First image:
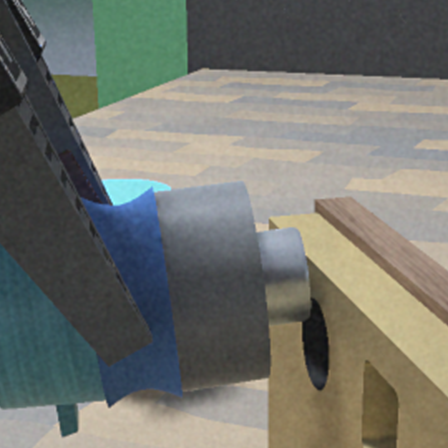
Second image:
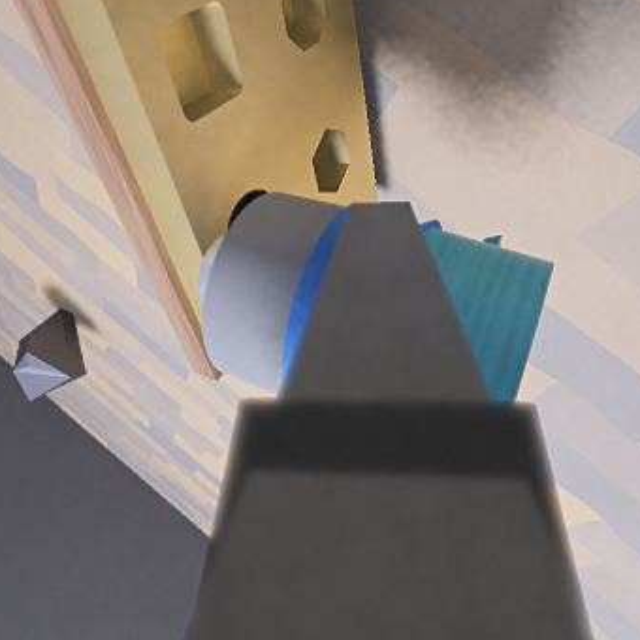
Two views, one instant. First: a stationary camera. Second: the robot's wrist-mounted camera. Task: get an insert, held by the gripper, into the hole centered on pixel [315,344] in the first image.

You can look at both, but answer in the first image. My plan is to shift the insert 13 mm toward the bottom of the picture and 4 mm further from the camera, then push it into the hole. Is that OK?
No. Swing the insert's tail end 2.6° toward the top of the picture and 8.7° nearer to the camera, pivoting on its tip. Then make that move, and push it straight in.
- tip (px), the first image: [302, 273]
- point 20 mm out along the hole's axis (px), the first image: [206, 355]
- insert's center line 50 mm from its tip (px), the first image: [18, 314]
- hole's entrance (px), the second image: [255, 229]
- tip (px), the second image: [223, 273]
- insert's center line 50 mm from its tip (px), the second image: [489, 355]
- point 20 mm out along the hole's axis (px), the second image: [336, 248]
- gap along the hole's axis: 2 mm
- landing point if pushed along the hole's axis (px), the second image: [215, 270]
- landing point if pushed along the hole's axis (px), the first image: [314, 272]

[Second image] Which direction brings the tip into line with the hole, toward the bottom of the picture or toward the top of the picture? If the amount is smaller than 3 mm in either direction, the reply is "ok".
up

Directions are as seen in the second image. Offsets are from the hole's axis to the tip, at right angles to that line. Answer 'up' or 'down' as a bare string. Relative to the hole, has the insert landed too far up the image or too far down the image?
down
